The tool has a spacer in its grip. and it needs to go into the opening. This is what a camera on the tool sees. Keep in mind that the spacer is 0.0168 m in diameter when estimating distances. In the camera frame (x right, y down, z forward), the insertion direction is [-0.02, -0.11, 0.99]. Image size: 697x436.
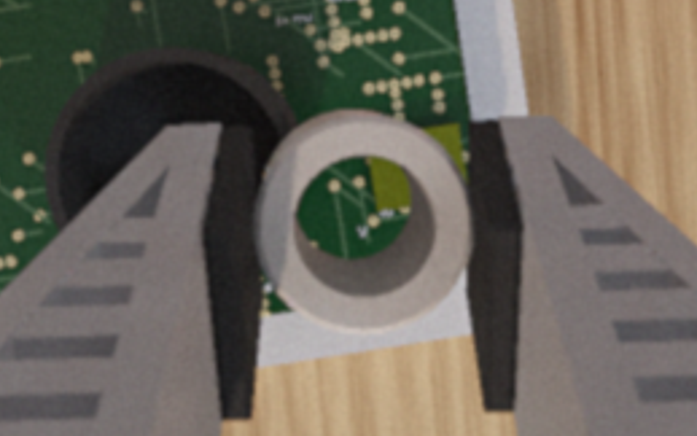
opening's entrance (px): [172, 176]
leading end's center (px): [352, 200]
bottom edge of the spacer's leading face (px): [352, 290]
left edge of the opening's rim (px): [57, 176]
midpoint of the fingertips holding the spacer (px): [362, 211]
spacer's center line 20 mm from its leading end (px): [364, 225]
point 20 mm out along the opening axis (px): [137, 195]
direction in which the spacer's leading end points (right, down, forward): [-0.06, -0.10, 0.99]
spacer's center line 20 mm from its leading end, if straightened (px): [353, 226]
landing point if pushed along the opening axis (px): [352, 199]
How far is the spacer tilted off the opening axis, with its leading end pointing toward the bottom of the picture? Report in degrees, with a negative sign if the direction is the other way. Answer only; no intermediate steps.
0
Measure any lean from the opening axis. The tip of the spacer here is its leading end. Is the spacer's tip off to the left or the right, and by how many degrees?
The left, 2°
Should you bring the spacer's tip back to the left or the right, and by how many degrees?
The right, 2°
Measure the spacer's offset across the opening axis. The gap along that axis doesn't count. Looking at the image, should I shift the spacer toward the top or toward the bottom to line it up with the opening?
Shift it toward the top of the image.
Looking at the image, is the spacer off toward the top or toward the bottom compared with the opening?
It's off toward the bottom of the image.
